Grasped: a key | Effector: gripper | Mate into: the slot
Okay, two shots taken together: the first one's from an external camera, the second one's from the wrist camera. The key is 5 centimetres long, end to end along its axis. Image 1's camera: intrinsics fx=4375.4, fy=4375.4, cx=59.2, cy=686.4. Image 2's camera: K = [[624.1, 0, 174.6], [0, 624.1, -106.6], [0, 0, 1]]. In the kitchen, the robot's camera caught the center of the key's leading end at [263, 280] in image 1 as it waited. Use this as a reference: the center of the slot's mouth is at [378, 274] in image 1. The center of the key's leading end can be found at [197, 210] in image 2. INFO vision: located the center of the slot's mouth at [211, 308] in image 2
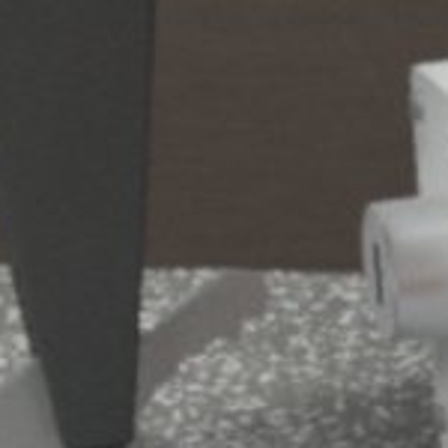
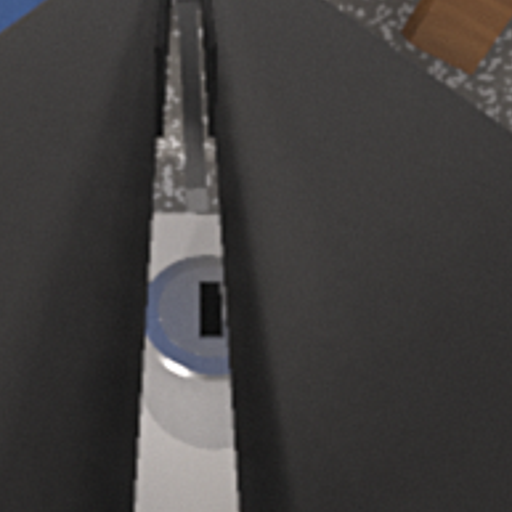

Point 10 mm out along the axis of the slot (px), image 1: [309, 284]
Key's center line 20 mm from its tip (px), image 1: [151, 368]
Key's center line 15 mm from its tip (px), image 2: [191, 89]
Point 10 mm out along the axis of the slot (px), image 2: [211, 245]
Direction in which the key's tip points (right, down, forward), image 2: [0.04, 0.94, -0.33]
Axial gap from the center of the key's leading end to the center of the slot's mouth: 16.9 mm
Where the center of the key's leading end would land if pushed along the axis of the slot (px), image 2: [197, 320]
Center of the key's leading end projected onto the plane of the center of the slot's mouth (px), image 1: [380, 264]
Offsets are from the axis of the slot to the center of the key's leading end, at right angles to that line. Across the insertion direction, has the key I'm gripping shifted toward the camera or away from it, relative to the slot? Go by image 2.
It has shifted toward the camera.
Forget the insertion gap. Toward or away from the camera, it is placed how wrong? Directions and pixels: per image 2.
Too much toward the camera
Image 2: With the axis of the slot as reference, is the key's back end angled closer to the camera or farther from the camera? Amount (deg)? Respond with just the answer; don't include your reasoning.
30° farther
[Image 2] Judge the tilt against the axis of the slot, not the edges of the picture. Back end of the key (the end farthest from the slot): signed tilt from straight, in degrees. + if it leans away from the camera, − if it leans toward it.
30°
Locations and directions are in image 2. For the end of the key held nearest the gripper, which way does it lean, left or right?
left
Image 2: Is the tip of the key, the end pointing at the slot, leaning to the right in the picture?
Yes
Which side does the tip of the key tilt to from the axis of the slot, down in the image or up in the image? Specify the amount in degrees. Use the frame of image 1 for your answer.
30° up
